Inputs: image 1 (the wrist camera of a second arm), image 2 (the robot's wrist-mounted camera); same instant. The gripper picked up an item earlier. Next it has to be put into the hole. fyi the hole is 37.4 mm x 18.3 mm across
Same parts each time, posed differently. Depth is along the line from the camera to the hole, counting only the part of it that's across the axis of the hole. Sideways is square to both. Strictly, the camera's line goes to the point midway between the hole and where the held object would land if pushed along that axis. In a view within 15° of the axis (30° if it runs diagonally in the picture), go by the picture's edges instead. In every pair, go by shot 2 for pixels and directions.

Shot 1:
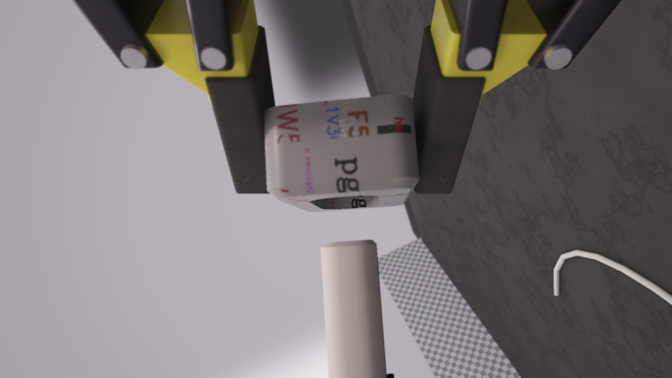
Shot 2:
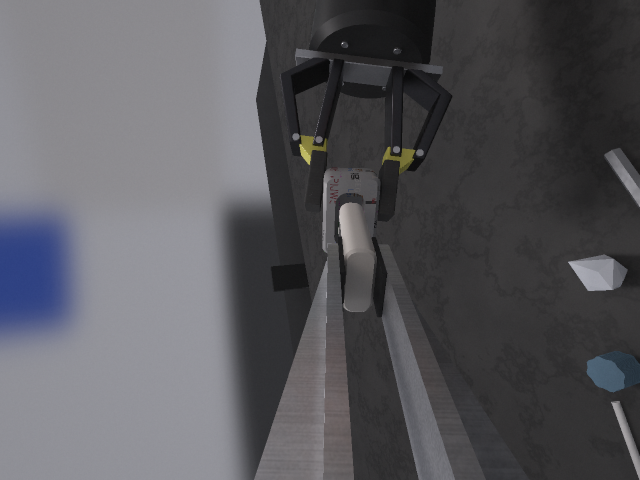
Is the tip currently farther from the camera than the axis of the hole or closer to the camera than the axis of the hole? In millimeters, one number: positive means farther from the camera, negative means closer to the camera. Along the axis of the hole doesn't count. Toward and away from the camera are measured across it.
0
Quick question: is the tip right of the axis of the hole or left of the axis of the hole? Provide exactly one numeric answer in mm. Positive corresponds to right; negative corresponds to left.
0
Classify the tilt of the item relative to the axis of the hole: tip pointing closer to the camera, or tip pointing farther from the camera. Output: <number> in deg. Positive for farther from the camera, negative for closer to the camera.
0
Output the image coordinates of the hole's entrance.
[349, 221]

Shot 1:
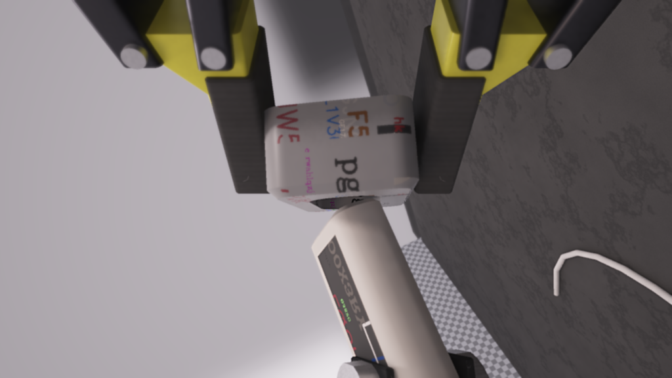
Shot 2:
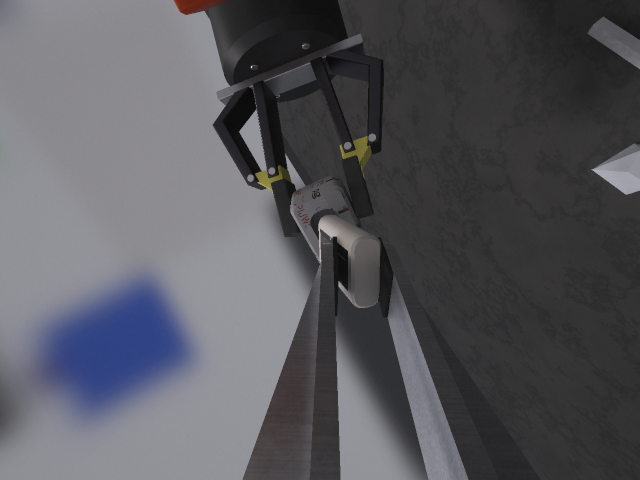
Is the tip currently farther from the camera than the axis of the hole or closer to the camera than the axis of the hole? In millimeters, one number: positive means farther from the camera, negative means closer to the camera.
1
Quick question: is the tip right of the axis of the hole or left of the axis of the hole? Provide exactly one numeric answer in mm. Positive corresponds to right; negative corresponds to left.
-2
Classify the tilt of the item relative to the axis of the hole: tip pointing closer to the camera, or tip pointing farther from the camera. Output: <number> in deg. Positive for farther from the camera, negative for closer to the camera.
16
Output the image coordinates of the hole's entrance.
[332, 235]

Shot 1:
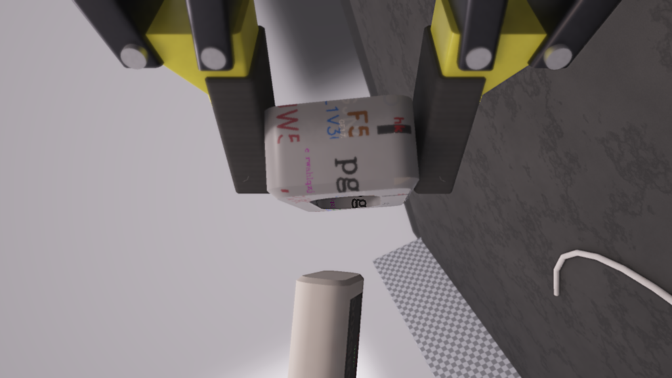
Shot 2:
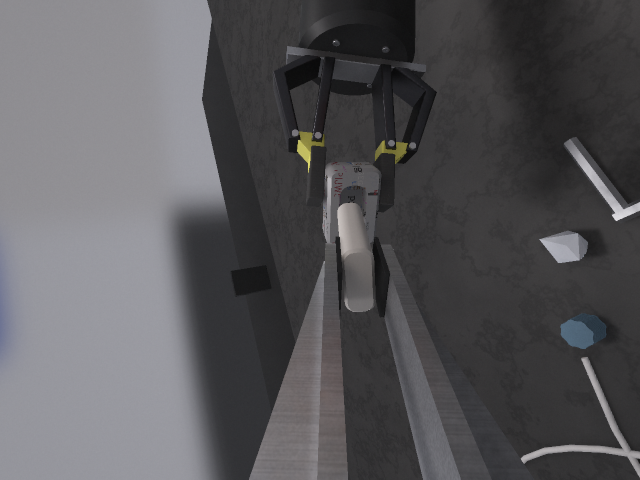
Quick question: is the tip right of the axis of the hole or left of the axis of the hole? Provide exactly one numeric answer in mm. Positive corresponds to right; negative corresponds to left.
-6
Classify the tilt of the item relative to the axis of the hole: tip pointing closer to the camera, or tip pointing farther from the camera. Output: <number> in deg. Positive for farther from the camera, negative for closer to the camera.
4
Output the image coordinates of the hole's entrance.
[352, 213]

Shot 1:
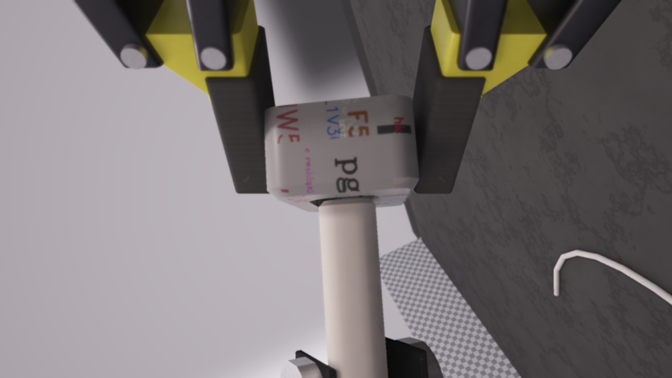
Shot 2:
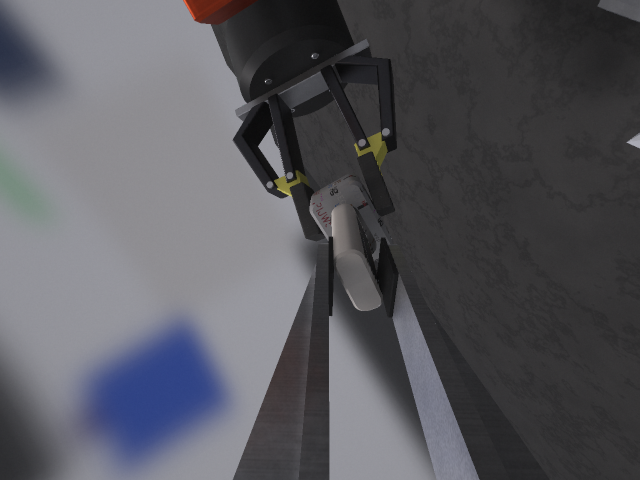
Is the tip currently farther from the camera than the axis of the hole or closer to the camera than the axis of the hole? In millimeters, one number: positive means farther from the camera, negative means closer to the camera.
-4
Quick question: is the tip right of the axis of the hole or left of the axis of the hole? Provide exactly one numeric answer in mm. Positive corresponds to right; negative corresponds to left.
-2
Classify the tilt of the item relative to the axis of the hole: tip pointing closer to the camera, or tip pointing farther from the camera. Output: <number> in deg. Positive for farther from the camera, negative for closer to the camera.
-1
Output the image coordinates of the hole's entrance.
[353, 233]

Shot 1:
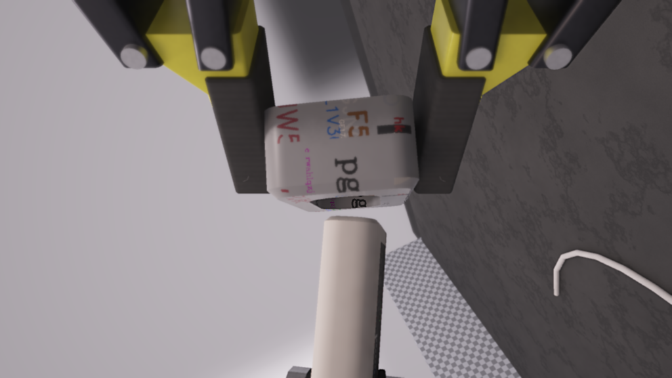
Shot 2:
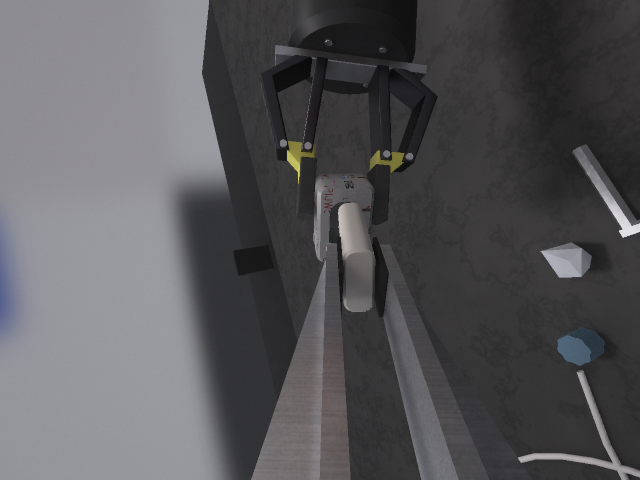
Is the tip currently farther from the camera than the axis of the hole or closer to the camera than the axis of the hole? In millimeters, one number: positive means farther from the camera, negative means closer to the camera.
-3
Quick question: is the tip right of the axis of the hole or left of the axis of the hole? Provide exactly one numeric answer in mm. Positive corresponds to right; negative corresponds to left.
4
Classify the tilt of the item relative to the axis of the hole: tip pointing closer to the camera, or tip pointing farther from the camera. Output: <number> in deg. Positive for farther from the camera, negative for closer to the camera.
7
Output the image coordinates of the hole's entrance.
[343, 229]
